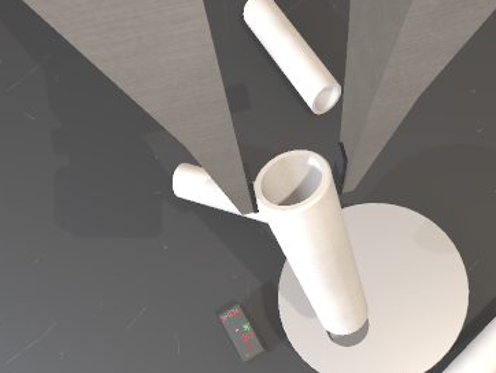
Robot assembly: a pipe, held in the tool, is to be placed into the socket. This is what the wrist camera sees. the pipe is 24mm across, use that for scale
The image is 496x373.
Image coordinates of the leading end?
(343, 312)
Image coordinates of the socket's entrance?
(347, 325)
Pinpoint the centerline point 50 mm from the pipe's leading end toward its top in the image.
(321, 257)
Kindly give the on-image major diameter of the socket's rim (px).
43 px
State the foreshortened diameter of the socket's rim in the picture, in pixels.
42 px
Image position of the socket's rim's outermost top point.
(346, 303)
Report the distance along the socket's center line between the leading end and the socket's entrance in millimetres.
Hard to tell when looking along the axis: about 22 to 47 mm. A look from the side would help.
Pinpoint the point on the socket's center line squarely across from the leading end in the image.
(341, 315)
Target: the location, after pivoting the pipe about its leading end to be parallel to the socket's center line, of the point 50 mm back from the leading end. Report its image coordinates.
(331, 289)
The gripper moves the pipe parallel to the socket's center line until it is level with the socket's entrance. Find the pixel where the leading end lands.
(349, 322)
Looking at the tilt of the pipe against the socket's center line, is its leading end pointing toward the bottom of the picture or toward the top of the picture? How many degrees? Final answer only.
Down, 16 degrees
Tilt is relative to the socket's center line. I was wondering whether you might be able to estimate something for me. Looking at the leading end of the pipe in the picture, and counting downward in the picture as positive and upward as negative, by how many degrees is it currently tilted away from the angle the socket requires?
+16°
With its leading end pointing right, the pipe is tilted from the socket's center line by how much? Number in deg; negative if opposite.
4
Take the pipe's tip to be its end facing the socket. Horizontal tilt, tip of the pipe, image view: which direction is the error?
Right
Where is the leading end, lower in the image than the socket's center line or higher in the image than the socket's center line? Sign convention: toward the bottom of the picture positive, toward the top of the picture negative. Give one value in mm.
-1
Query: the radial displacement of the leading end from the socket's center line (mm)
2 mm
